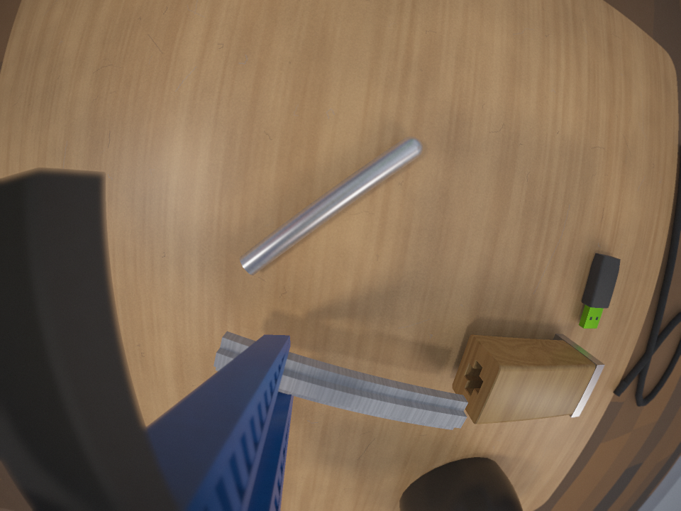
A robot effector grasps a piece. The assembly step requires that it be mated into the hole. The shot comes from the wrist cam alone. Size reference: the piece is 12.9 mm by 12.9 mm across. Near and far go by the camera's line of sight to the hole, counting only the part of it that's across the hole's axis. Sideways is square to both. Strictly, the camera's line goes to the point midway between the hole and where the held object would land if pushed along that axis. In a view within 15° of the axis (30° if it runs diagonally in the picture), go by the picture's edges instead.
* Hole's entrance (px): (473, 378)
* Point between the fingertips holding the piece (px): (279, 366)
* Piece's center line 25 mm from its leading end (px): (398, 401)
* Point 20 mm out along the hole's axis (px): (427, 376)
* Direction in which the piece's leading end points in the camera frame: [0.95, 0.31, 0.08]
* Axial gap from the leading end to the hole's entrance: 7.9 mm
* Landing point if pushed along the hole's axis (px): (475, 412)
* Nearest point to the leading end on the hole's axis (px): (456, 377)
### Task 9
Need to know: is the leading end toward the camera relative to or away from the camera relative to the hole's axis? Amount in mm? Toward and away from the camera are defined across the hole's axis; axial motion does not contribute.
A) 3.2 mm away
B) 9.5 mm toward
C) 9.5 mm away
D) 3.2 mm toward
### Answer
D
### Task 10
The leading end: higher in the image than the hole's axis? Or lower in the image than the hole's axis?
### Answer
Lower
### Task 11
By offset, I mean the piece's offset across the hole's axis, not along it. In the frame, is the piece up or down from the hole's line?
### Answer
It's down from the line in the frame.
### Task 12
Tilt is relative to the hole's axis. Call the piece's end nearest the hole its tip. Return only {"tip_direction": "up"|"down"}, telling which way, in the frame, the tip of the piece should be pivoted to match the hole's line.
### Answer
{"tip_direction": "up"}
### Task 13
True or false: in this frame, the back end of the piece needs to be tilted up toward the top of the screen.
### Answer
False
